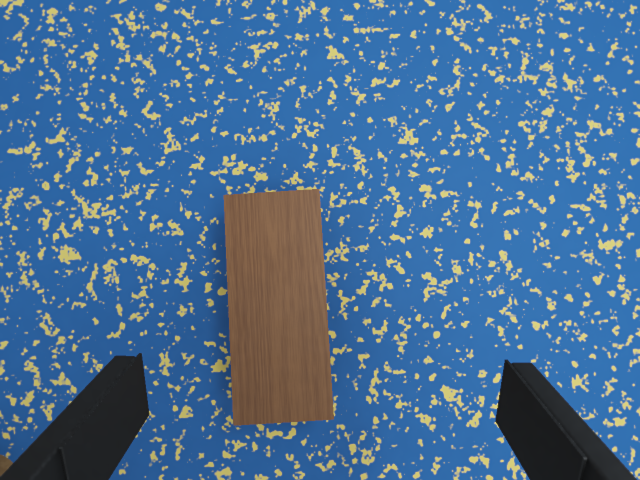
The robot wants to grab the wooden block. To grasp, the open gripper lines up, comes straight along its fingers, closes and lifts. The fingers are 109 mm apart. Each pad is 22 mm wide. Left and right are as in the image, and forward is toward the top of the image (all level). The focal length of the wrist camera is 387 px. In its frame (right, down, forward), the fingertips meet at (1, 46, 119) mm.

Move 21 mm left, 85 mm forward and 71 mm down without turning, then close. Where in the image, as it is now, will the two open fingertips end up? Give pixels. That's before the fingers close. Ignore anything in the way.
(174, 172) and (387, 175)

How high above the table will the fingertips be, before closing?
43 mm

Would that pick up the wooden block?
No

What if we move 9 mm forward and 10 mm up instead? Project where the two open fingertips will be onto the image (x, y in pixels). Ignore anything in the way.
(130, 363) and (514, 370)

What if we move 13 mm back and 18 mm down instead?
(167, 408) and (477, 414)
